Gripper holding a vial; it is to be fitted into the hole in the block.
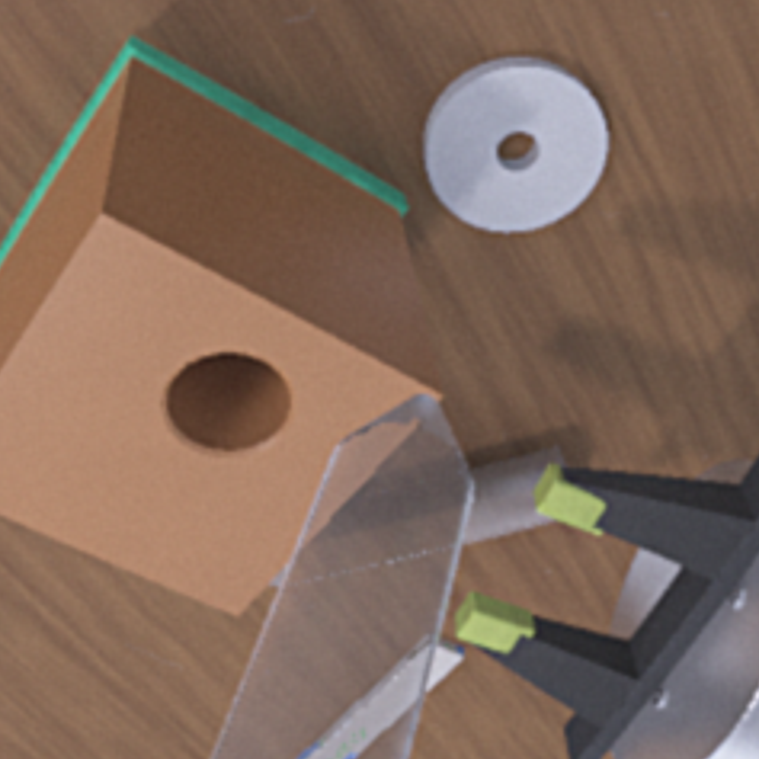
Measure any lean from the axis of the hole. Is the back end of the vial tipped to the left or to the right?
left
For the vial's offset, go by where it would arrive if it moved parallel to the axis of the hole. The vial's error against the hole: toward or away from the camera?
Toward
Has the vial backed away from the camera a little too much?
No
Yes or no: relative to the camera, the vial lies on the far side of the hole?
No
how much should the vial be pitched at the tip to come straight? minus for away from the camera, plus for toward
+4°
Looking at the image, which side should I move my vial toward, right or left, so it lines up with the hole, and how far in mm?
Left, 34.0 mm
